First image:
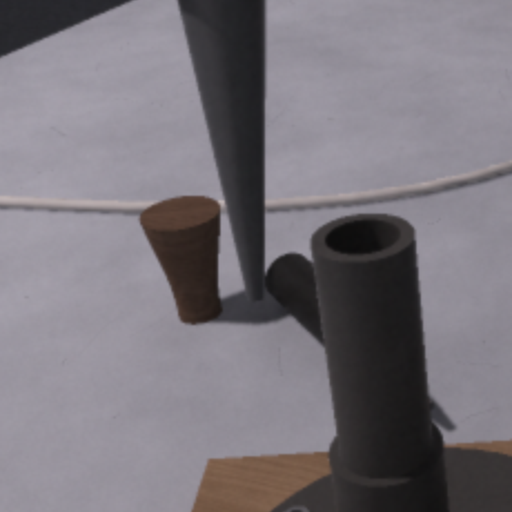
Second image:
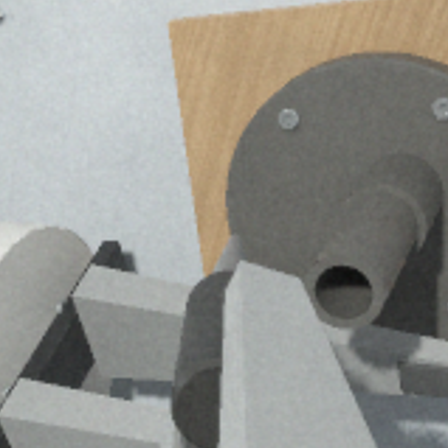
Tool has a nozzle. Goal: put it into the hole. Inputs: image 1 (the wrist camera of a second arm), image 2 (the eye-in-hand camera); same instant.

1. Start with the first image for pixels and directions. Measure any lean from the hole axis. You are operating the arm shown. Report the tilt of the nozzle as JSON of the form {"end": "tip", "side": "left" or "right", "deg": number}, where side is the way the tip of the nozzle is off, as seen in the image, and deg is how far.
{"end": "tip", "side": "left", "deg": 2}
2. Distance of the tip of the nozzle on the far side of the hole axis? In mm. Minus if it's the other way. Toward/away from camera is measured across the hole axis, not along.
-18.9
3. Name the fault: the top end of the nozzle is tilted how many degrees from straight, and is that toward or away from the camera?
15 degrees away from the camera
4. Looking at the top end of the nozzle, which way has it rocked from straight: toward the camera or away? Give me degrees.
Away from the camera, 15°
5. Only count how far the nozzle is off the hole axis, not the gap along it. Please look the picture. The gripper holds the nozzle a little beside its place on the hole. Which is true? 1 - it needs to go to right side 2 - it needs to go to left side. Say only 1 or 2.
1
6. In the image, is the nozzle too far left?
Yes
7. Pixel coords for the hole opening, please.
(362, 236)
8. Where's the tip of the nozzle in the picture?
(256, 298)
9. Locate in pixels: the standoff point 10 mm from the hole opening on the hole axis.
(356, 181)
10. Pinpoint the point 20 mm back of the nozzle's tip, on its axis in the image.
(240, 162)
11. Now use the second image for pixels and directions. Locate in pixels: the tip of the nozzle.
(234, 239)
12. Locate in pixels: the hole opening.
(343, 292)
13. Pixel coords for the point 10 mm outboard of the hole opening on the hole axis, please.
(333, 310)
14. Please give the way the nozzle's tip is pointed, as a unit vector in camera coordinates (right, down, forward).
[0.11, -0.33, 0.94]
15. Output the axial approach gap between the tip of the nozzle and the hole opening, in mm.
2.1
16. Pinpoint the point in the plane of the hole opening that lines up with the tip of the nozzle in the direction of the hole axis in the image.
(237, 236)
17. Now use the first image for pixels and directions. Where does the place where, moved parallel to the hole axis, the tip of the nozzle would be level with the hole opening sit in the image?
(258, 311)
